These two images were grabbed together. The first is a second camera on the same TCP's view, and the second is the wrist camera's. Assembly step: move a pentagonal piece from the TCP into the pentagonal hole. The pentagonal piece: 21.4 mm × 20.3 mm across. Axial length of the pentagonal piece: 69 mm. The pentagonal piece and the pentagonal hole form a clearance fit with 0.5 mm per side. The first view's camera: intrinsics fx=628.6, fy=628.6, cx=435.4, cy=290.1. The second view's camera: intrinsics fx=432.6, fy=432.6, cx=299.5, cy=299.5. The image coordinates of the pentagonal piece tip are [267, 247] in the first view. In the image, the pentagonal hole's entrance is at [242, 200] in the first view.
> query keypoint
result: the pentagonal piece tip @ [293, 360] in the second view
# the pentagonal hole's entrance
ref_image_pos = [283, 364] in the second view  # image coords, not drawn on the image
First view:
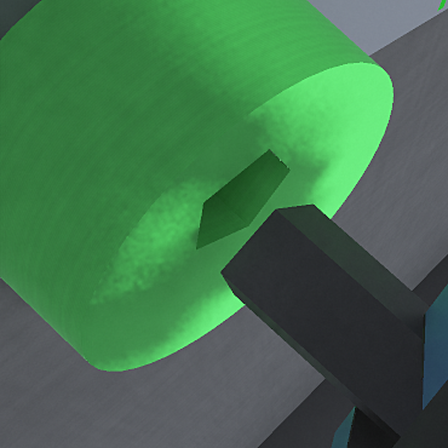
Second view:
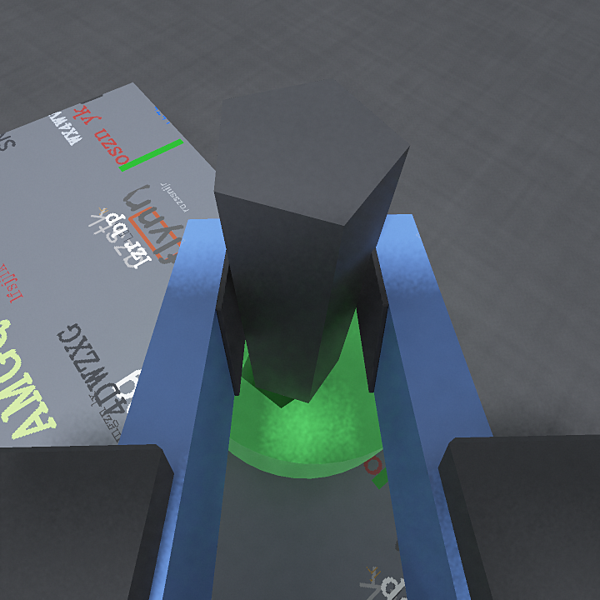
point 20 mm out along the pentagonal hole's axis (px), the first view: [325, 277]
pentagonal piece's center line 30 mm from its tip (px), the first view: [397, 364]
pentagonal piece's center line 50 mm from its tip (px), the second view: [299, 245]
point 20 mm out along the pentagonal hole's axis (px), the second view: [285, 333]
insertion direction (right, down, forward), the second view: [-0.06, 0.47, 0.88]
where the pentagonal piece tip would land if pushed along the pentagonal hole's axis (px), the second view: [291, 372]
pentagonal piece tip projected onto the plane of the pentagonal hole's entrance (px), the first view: [228, 211]
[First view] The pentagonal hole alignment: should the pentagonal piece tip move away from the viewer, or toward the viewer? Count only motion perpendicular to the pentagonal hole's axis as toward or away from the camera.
away
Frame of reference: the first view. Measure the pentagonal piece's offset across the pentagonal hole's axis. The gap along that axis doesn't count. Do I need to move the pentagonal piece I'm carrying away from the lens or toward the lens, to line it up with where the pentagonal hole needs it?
I need to move it away from the lens.
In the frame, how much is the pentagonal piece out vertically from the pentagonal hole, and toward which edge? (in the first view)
3.1 mm, toward the bottom edge
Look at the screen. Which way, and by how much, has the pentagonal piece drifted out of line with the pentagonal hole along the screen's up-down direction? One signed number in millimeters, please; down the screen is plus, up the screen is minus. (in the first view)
+3.1 mm
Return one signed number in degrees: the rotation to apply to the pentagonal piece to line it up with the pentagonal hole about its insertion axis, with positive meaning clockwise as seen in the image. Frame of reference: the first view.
20.6
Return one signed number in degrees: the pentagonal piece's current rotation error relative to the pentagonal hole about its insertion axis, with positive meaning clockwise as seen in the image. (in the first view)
-20.6
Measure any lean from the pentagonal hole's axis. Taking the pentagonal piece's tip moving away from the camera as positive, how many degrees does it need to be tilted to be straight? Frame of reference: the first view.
-1.8°
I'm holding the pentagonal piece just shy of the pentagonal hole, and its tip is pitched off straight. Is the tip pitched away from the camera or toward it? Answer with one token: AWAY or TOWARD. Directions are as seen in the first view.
AWAY
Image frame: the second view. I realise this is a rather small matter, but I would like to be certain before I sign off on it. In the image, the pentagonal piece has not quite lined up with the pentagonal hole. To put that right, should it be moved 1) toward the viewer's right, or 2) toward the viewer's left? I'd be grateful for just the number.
2
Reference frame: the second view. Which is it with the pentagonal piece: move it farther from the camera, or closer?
Move it farther from the camera, 2.1 mm.
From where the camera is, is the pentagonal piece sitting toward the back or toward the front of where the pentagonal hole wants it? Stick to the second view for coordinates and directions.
front
